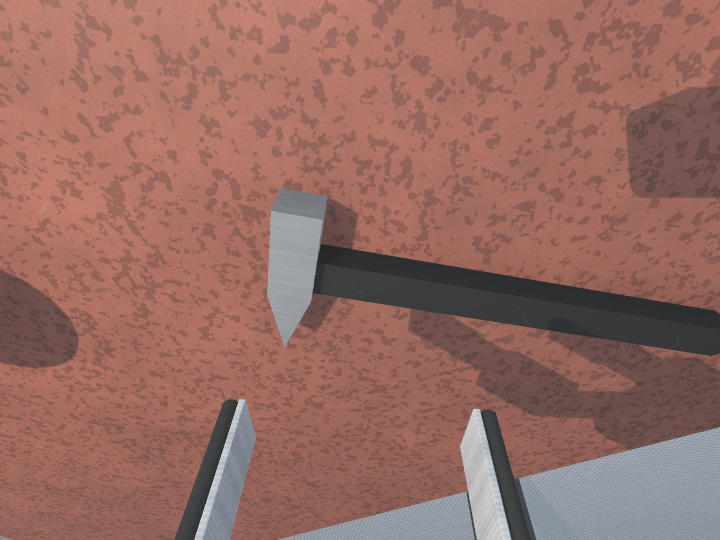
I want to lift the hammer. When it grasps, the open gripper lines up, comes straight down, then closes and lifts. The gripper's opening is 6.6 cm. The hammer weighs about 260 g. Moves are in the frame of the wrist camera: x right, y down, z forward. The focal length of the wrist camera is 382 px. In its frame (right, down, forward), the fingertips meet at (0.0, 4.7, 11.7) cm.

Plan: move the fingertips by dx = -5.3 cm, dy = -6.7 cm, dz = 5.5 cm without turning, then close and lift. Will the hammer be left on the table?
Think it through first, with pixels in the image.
Open fingertips: (168, 224) and (314, 229)
Their height above the table: 1.0 cm
Way in: a finger hits the hammer at (310, 221).
Answer: Yes.

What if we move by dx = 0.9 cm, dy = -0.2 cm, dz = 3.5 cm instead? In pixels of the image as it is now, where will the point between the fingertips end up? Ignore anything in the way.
(381, 384)

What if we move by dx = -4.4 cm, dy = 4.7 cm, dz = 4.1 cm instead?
(253, 495)

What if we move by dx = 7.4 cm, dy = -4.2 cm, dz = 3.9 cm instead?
(539, 282)

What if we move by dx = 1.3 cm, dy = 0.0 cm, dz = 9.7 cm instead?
(381, 354)
